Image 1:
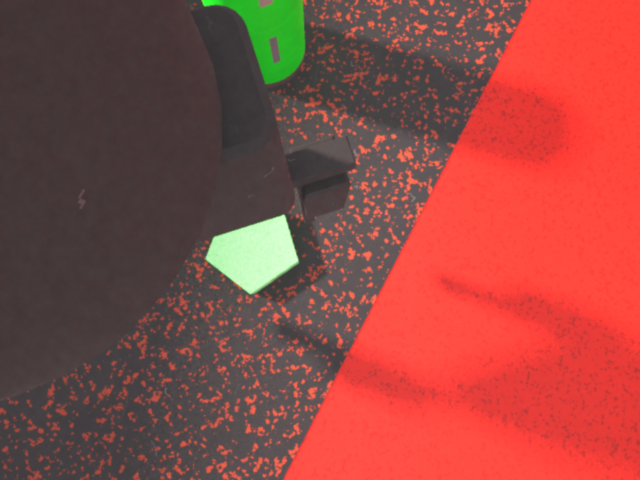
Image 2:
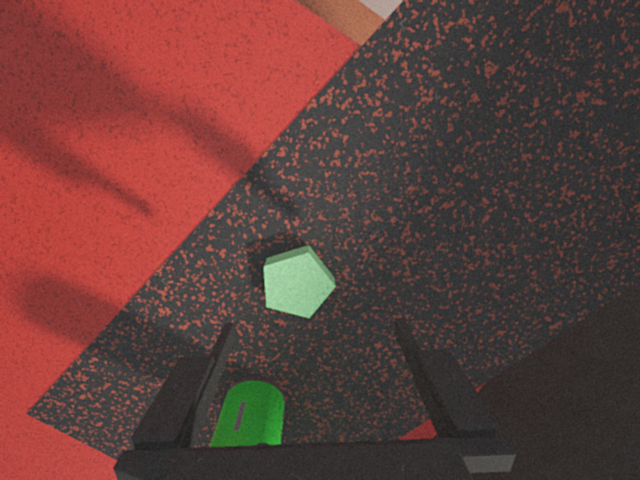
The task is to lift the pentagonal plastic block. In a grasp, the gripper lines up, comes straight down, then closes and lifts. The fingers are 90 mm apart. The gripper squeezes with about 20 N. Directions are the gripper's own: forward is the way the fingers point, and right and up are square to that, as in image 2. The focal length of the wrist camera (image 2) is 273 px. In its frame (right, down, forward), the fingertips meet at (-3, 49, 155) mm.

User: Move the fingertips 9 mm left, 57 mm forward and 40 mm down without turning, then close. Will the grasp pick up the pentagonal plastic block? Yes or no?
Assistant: No
